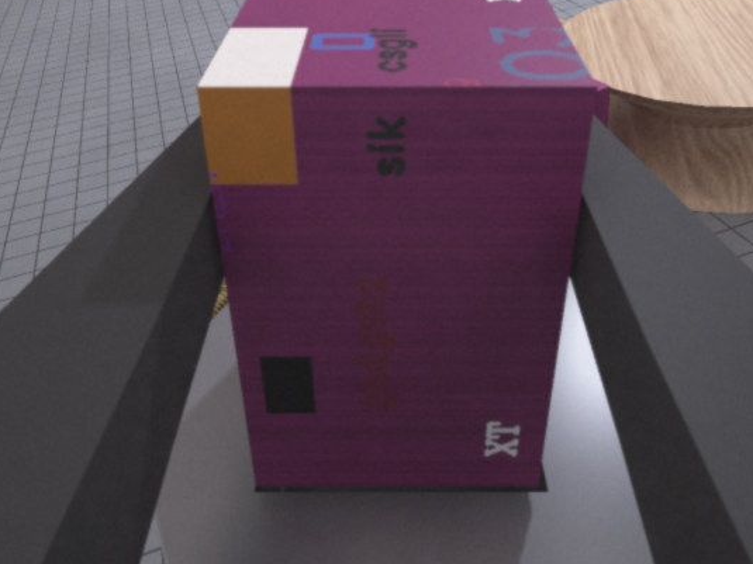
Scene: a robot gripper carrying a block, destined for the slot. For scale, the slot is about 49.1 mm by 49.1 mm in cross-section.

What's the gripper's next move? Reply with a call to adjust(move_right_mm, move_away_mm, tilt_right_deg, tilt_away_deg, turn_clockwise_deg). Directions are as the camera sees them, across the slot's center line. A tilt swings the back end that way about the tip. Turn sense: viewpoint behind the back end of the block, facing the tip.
adjust(0.7, 2.2, 0, 0, 0)
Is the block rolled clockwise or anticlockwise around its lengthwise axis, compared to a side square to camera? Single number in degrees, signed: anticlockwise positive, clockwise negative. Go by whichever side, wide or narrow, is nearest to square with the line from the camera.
0
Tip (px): (396, 377)
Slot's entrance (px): (400, 378)
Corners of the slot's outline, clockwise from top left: (291, 293), (508, 293), (548, 492), (253, 492)
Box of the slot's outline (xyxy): [253, 293, 548, 492]
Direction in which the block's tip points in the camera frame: [0.00, 0.87, 0.49]
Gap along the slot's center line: 2.7 mm
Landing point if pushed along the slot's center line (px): (396, 387)
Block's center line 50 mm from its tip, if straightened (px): (396, 152)
